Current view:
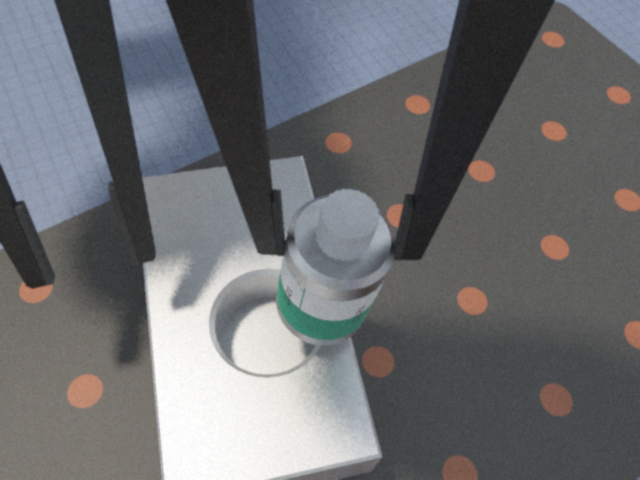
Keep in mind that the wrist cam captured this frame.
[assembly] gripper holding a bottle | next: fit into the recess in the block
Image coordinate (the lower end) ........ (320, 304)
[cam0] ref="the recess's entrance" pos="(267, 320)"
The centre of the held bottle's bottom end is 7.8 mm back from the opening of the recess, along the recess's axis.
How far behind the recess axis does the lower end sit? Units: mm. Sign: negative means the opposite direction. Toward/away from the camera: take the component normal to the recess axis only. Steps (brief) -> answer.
Lower end at (320, 304), recess at (267, 320)
Gap along the axis ≈ 7.8 mm
Pushed straight in, it lands at (319, 313)
Its miss has a component of 10.6 px away from the viewer
Scale that way ≈ 2.59 px/mm
Offset = 10.6 / 2.59 = 4.1 mm
So: 4.1
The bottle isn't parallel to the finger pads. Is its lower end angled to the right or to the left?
left
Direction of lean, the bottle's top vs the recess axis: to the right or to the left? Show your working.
Lower end at (320, 304)
50 mm back along its center line: (345, 229)
If it were straight, that would be at (333, 228)
The difference has a component of 12.4 px to the right
At about 3.6 px/mm, that's 12.4 / 3.6 = 3.4 mm
Its top leans asin(3.4 / 50) = 4° that way, so its lower end points to the left
So: right
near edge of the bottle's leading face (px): (319, 341)
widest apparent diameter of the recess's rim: 107 px
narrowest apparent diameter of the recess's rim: 98 px
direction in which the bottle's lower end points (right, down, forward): [-0.13, 0.51, 0.85]
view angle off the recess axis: 23°
